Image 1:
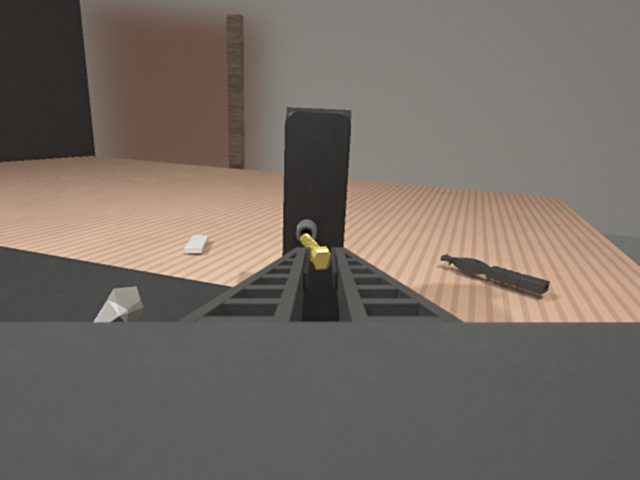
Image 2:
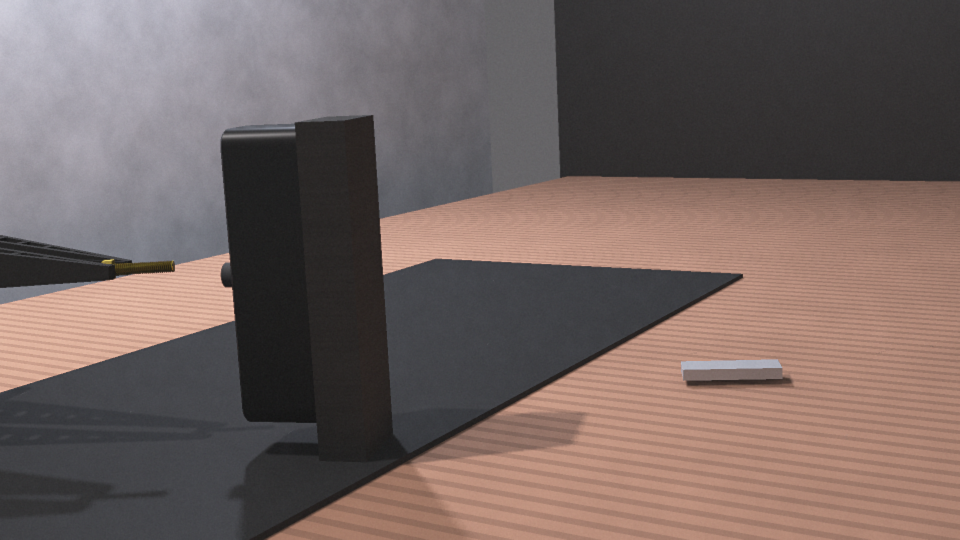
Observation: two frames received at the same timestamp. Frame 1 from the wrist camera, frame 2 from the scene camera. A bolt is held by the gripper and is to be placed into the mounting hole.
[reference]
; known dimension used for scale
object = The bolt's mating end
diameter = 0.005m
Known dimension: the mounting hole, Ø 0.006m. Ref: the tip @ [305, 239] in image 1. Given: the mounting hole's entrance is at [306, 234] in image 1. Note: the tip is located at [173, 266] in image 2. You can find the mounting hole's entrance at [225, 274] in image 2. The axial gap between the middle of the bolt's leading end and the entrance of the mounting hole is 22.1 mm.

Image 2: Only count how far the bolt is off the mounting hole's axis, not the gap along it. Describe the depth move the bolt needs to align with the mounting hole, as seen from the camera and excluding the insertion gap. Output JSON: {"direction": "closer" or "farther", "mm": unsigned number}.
{"direction": "farther", "mm": 1.1}
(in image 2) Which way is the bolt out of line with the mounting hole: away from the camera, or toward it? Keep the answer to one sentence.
It is out of line toward the camera.
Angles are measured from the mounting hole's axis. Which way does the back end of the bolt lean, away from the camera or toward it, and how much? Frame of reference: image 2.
Toward the camera, 14 degrees.
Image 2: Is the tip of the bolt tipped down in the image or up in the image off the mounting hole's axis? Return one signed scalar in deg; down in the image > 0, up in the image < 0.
-3
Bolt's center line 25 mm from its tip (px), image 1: [320, 257]
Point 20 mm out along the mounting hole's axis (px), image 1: [304, 246]
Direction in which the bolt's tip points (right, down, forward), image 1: [-0.25, -0.28, 0.93]
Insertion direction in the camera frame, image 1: [0.00, -0.27, 0.96]
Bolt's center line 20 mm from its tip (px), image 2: [124, 269]
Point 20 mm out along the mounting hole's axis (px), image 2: [179, 275]
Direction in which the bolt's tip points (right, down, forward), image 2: [1.00, -0.06, 0.02]
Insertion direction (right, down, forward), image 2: [0.97, -0.01, -0.23]
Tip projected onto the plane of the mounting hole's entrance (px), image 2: [224, 265]
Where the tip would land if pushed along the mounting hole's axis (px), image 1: [307, 227]
